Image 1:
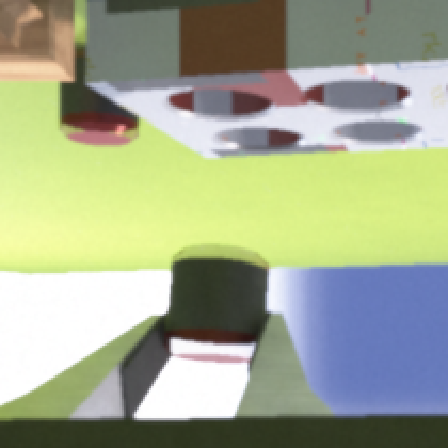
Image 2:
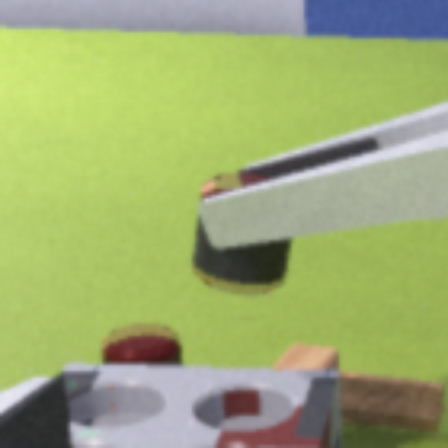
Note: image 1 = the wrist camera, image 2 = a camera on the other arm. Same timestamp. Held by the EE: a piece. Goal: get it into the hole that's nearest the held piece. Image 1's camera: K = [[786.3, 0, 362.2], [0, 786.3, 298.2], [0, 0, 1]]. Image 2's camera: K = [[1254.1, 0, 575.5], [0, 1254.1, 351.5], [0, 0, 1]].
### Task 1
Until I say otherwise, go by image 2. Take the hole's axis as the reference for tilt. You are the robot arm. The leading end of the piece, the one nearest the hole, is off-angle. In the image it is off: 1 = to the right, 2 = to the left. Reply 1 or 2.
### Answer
2
